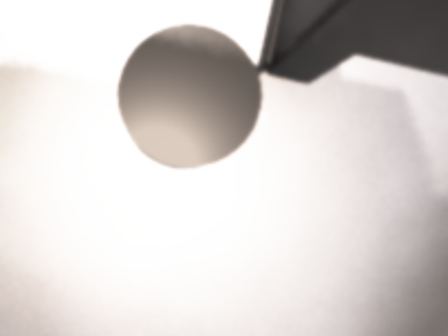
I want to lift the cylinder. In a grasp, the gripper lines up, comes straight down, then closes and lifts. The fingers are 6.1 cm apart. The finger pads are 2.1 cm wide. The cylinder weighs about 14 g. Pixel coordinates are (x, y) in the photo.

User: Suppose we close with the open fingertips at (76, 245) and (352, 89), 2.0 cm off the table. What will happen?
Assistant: It's held firmly, and lifts cleanly.
